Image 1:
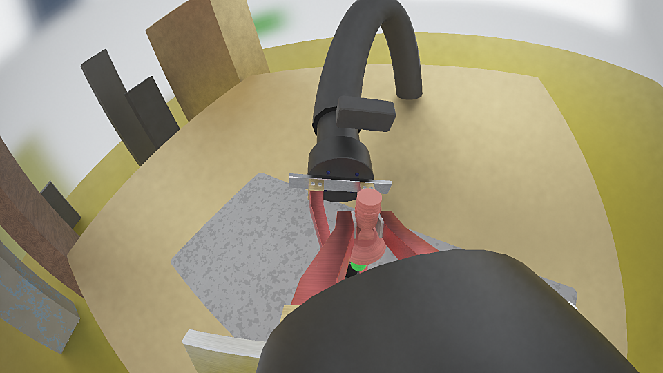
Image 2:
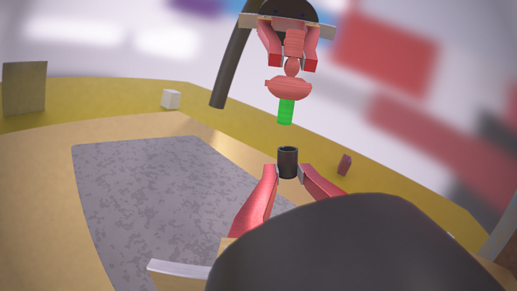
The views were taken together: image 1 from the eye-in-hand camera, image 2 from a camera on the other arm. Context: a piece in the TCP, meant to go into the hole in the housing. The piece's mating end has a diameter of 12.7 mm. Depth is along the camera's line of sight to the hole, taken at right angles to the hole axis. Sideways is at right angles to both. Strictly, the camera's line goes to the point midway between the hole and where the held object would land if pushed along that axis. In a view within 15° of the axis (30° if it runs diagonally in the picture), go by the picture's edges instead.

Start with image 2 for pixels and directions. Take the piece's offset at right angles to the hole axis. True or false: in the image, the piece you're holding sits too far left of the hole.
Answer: True

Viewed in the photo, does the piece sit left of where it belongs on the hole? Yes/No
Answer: Yes

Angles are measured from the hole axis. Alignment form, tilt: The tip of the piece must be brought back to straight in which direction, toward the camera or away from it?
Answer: The tip must be brought back 5° toward the camera.

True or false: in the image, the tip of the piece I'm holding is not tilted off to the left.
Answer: False

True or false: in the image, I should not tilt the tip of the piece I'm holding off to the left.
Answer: True

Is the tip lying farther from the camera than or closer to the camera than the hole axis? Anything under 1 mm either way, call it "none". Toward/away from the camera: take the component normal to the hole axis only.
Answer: farther

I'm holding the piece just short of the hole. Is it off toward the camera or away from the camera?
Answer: It's off away from the camera.
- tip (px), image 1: (358, 264)
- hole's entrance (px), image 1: (349, 270)
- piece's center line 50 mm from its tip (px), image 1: (365, 225)
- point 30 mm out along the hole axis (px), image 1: (356, 254)
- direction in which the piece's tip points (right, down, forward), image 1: [-0.01, 0.75, 0.66]
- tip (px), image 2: (283, 123)
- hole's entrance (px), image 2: (287, 148)
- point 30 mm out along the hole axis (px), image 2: (288, 112)
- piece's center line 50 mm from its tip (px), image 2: (292, 63)
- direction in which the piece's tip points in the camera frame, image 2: [-0.10, 0.93, 0.36]
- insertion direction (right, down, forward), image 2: [0.01, 0.96, 0.27]
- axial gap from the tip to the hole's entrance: 21 mm
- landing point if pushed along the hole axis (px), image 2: (283, 147)
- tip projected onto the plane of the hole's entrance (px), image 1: (353, 274)
